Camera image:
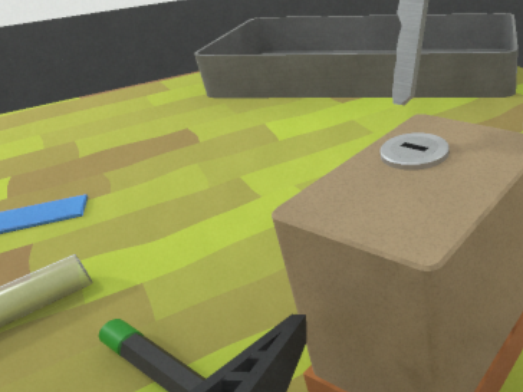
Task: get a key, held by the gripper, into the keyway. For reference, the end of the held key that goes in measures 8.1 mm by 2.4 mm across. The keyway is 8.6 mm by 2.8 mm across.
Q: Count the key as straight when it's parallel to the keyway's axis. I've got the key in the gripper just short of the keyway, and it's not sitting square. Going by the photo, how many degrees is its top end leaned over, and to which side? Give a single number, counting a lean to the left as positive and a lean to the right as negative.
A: -13°
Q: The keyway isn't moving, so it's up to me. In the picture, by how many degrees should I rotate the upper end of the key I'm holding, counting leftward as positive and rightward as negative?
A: 13°
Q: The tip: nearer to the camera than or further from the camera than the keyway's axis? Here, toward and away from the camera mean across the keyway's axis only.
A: Further
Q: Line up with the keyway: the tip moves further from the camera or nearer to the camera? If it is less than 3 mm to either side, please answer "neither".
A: Nearer
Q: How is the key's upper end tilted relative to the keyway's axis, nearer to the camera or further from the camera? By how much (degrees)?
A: 18° further
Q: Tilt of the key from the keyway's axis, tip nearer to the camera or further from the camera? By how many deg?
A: 18° nearer
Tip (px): (398, 104)
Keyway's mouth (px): (414, 146)
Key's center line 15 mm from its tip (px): (406, 50)
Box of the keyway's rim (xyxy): [399, 142, 429, 151]
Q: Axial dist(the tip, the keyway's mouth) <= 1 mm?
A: No
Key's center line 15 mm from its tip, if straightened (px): (394, 51)
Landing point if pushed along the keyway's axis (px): (402, 141)
